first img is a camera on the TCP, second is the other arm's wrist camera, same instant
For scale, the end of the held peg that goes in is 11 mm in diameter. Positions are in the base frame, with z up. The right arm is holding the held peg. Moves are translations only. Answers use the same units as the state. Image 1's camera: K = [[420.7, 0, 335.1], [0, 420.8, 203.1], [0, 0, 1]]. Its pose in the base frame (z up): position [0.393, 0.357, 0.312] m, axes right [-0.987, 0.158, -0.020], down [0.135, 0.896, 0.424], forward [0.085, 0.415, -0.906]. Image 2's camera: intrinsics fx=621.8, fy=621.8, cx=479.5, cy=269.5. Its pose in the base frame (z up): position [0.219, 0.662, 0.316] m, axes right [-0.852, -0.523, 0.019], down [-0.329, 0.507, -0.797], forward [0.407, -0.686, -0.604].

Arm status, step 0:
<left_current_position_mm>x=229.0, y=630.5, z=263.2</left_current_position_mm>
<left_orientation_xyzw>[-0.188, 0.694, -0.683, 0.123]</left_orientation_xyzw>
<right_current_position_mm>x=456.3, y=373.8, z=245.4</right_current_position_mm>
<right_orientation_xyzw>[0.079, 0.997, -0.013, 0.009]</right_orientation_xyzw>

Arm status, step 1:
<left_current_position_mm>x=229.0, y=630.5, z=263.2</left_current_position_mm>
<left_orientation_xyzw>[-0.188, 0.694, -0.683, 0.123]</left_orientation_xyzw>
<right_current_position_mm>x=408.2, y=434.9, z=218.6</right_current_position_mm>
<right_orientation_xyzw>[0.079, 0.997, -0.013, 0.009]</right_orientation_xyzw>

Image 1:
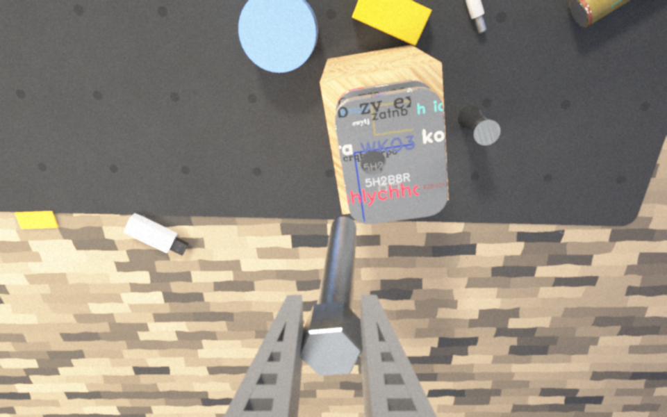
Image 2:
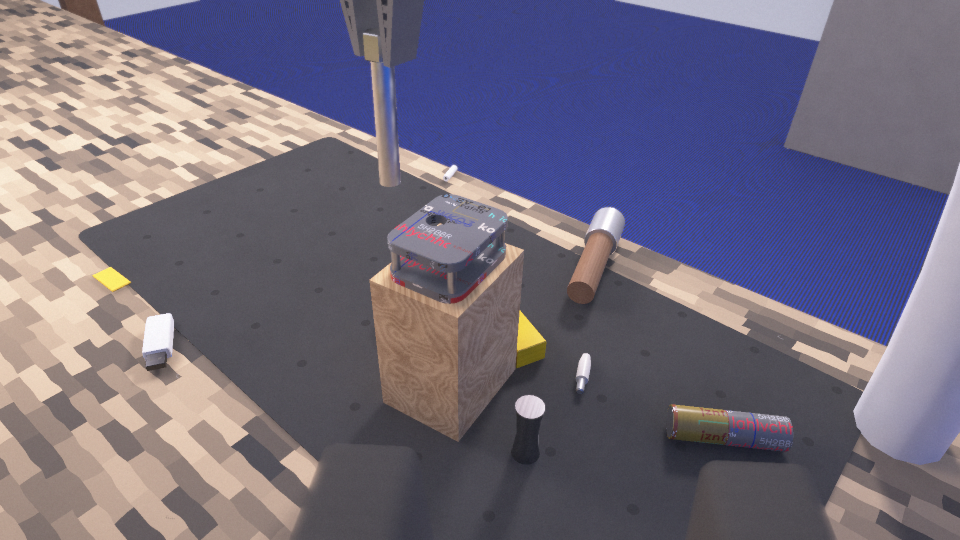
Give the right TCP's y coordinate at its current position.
434.9 mm
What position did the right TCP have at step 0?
x=456.3, y=373.8, z=245.4
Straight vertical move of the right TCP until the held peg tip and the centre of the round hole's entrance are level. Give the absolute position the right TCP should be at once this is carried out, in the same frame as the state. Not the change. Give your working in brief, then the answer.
Now at x=408.2, y=434.9, z=218.6
Move by x=0.0, y=0.0, z=-27.1
x: 408.2 + 0.0 = 408.2
y: 434.9 + 0.0 = 434.9
z: 218.6 - 27.1 = 191.5
=> x=408.2, y=434.9, z=191.5
